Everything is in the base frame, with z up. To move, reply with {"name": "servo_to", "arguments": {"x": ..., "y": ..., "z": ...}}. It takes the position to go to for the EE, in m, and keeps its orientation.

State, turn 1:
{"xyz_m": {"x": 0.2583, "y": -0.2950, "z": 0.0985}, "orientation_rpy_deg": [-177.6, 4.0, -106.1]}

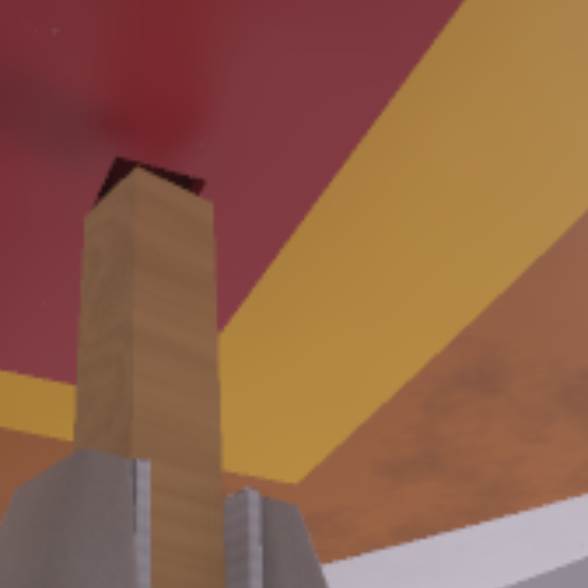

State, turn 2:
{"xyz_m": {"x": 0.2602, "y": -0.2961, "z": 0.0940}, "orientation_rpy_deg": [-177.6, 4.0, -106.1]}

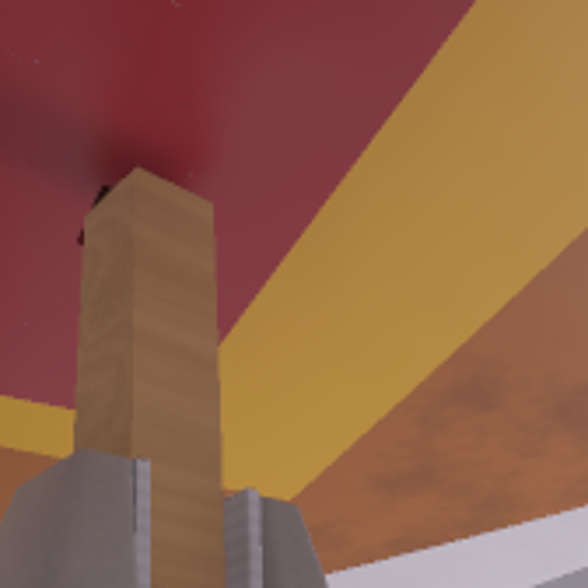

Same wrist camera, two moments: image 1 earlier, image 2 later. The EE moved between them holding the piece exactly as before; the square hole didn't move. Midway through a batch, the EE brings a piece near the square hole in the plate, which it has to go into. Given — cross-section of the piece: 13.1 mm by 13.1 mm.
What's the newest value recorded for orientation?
[-177.6, 4.0, -106.1]

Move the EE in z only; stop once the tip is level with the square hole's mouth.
{"name": "servo_to", "arguments": {"x": 0.2602, "y": -0.2961, "z": 0.0907}}
